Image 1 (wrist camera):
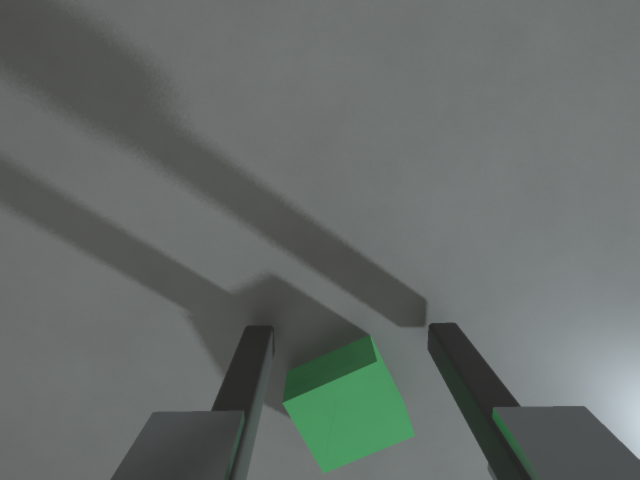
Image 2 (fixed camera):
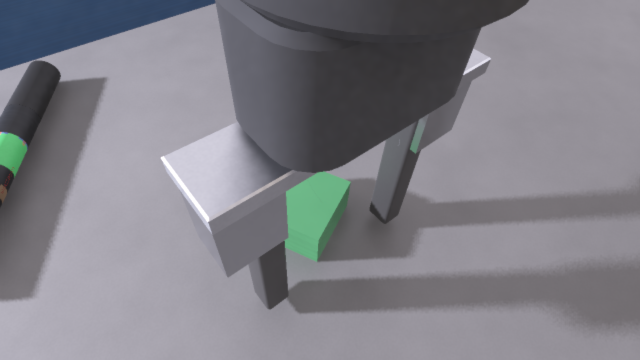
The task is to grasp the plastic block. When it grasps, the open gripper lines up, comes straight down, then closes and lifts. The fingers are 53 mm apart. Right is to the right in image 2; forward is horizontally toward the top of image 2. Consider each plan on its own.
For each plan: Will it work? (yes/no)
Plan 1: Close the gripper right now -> no
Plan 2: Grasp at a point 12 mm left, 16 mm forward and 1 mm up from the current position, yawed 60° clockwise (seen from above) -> yes
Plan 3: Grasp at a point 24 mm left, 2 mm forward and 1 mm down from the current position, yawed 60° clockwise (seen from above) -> no
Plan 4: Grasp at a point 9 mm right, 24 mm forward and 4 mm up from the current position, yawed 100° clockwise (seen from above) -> no
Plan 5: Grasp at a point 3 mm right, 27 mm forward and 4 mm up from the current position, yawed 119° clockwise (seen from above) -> no
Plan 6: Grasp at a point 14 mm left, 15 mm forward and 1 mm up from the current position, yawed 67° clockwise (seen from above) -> yes
